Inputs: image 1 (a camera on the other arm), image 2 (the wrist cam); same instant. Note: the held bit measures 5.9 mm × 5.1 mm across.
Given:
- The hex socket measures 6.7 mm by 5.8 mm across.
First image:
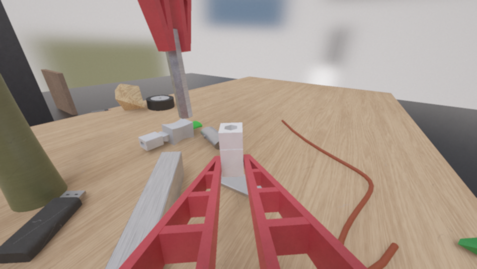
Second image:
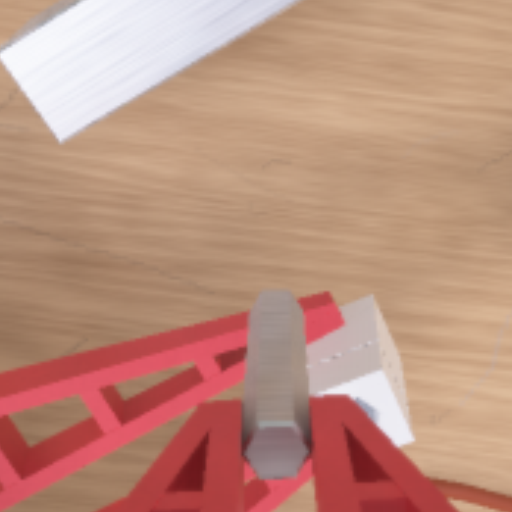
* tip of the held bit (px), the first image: [186, 117]
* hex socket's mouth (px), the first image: [230, 127]
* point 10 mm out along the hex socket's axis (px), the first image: [229, 106]
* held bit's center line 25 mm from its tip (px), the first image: [174, 55]
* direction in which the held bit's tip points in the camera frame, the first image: [0.08, 0.92, 0.37]
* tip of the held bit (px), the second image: [276, 310]
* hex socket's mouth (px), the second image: [354, 421]
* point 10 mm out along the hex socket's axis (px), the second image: [357, 465]
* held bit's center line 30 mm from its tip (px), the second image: [276, 430]
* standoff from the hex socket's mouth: 6.1 mm
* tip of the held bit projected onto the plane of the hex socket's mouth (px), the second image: [278, 290]
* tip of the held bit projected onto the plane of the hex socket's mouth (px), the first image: [188, 130]
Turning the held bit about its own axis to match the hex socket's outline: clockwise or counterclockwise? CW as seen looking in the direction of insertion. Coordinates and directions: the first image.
counterclockwise
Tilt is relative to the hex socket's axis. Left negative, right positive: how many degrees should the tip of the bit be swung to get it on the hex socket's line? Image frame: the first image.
-2°
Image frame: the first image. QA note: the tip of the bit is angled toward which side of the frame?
Right
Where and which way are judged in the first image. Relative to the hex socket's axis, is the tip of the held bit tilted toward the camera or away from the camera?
toward
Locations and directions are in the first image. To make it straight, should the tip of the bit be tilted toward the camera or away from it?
The tip should be tilted 4° away from the camera.
